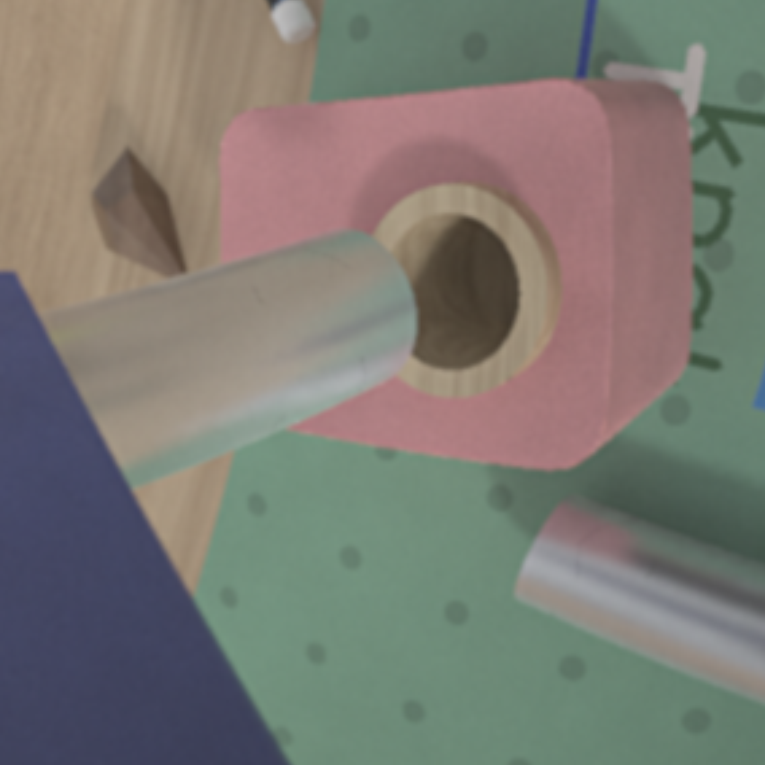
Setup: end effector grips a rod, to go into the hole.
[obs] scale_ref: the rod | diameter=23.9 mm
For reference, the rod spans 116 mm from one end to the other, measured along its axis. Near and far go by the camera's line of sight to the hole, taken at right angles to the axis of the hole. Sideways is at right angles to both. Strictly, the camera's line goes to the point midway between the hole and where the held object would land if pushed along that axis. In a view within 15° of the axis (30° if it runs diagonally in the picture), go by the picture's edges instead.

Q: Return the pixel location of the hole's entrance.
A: [448, 292]
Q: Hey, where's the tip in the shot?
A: [352, 308]
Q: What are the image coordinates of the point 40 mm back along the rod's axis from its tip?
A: [122, 390]
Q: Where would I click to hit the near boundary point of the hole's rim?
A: [517, 270]
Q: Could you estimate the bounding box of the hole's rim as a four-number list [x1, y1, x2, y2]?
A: [382, 213, 520, 370]
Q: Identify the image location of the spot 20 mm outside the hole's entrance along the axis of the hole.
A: [381, 313]
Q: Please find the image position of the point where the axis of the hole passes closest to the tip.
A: [371, 316]
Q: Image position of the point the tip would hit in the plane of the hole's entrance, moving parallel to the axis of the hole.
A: [431, 285]
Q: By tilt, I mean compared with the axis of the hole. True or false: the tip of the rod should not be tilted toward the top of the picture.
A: True
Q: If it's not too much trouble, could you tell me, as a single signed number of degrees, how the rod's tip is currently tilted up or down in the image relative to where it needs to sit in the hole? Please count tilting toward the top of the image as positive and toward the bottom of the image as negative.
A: +5°
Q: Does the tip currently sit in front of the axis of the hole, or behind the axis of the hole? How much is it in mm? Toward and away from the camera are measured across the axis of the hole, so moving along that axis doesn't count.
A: Behind, 2.8 mm
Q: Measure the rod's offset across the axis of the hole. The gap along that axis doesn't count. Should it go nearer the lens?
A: Yes
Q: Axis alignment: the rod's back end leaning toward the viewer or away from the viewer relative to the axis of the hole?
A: Away
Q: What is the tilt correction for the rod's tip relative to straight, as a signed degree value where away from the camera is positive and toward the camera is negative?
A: +10°
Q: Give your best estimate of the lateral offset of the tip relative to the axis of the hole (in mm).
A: 3.4 mm
